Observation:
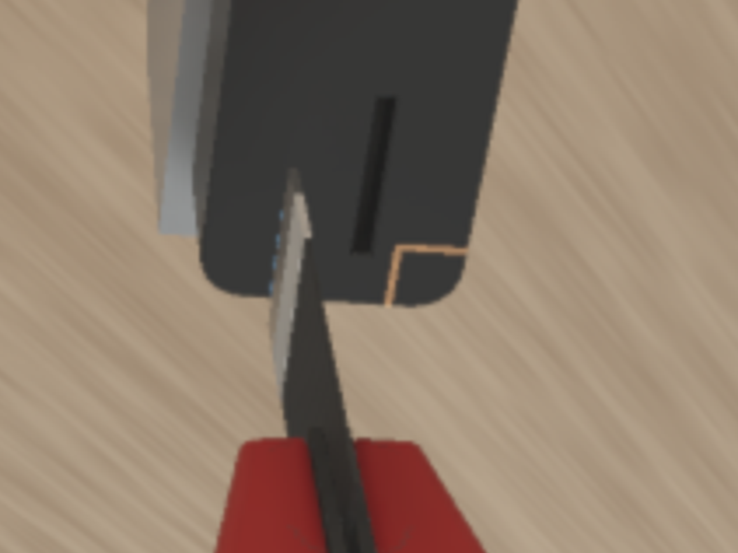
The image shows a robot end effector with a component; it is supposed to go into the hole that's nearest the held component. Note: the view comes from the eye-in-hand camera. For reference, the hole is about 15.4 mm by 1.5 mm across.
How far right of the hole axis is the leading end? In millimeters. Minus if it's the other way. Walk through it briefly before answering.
Leading end at [282, 248], hole at [374, 178]
Gap along the axis ≈ 12.0 mm
Pushed straight in, it lands at [268, 171]
Its miss has a component of 101.8 px left
Scale that way ≈ 11.85 px/mm
Offset = 101.8 / 11.85 = 8.6 mm
=> -8.6

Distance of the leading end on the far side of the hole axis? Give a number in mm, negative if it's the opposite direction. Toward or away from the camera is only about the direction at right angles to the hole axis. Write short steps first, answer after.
Leading end at [282, 248], hole at [374, 178]
Gap along the axis ≈ 12.0 mm
Pushed straight in, it lands at [268, 171]
Its miss has a component of 30.0 px toward the camera
Scale that way ≈ 10.14 px/mm
Offset = 30.0 / 10.14 = 3.0 mm
=> -3.0
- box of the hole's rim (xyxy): [353, 97, 397, 255]
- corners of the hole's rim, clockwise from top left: [379, 97], [397, 98], [370, 255], [353, 254]
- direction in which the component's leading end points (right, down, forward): [0.00, -0.44, 0.90]
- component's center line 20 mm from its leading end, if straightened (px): [311, 406]
